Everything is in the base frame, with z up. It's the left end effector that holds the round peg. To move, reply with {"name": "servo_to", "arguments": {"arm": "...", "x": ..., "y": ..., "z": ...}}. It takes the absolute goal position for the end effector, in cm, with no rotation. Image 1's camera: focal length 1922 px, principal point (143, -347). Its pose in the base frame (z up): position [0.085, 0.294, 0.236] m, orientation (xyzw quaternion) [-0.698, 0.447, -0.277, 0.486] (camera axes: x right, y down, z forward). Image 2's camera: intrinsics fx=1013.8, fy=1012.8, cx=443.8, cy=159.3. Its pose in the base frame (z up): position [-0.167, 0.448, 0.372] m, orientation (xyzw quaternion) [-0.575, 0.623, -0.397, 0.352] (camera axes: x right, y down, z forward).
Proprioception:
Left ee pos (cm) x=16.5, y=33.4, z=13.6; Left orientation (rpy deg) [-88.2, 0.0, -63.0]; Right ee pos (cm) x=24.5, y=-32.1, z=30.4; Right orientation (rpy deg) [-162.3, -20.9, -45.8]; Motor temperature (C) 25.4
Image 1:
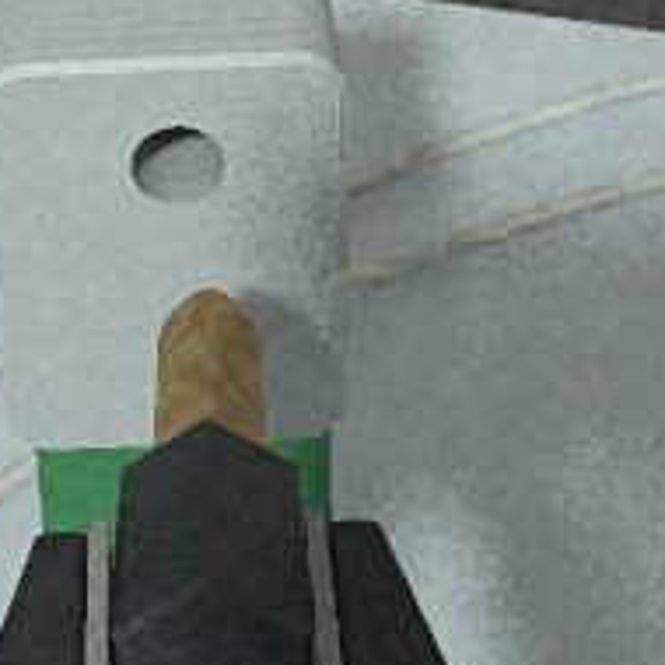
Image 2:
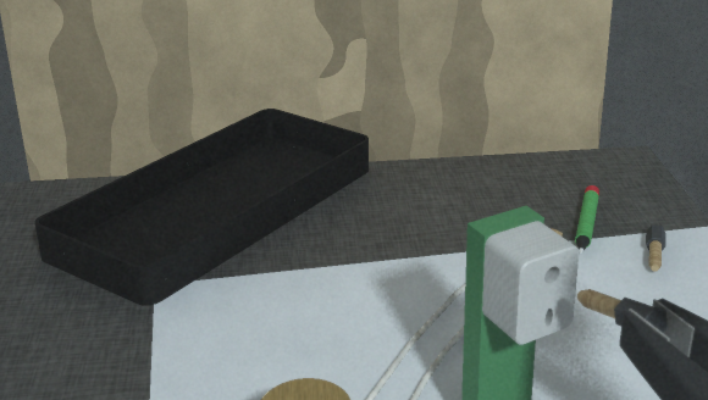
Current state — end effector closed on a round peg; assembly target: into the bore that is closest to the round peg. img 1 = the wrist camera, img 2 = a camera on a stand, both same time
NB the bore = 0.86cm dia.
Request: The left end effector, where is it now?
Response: x=16.5, y=33.4, z=13.6
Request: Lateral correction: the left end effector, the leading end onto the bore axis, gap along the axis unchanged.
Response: {"name": "servo_to", "arguments": {"arm": "left", "x": 16.4, "y": 33.6, "z": 13.7}}
